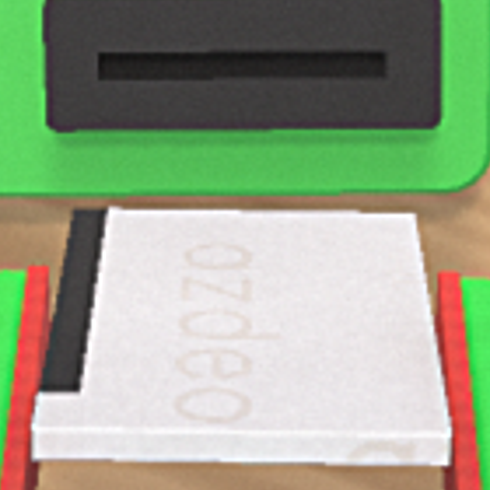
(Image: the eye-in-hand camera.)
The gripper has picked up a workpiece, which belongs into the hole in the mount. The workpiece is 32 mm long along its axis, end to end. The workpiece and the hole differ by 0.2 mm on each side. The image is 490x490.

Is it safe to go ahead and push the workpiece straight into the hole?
Yes. It's lined up and straight, so push it straight in.
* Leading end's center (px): (243, 223)
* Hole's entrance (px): (242, 65)
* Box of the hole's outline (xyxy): [97, 49, 387, 80]
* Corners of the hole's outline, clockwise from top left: (97, 52), (387, 49), (387, 77), (98, 80)
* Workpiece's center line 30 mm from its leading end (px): (241, 431)
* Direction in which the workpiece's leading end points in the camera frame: [0.02, -0.27, 0.96]
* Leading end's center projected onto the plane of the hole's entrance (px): (244, 65)
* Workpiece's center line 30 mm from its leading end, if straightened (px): (241, 431)
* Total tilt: 0°
